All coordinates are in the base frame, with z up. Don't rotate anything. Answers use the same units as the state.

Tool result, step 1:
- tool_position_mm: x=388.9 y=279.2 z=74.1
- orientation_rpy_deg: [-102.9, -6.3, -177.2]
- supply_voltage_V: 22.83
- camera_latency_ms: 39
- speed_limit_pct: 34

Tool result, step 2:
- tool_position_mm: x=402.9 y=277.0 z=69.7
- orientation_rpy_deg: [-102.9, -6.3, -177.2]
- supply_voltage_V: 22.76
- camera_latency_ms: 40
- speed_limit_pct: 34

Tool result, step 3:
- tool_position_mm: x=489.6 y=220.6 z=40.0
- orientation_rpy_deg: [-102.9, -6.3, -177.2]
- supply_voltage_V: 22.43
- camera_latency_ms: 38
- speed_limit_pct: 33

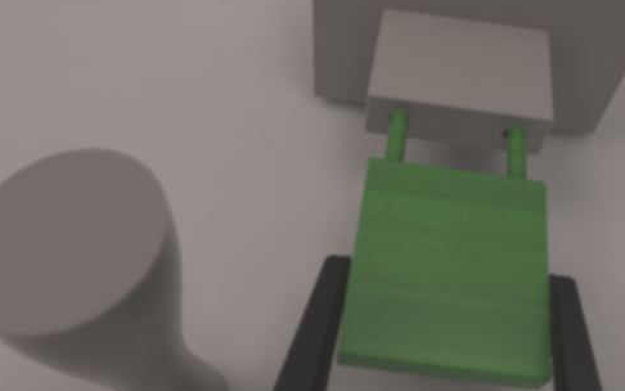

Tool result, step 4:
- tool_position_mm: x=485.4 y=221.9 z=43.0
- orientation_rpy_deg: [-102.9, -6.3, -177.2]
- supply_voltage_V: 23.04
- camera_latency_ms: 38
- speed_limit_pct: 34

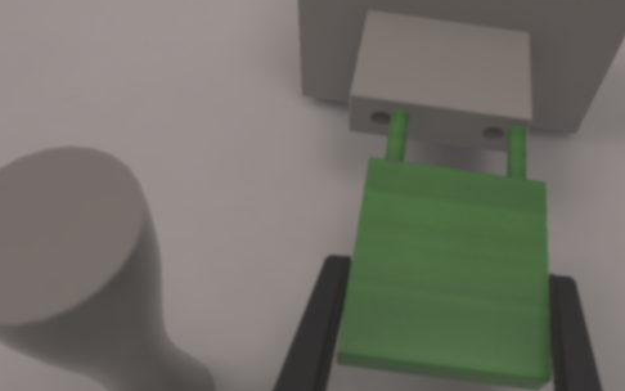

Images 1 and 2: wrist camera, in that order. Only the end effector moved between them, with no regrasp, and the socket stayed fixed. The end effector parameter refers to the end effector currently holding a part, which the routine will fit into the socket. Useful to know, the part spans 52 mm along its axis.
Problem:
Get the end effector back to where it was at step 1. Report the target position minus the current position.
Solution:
x=-96.5 y=57.3 z=31.1
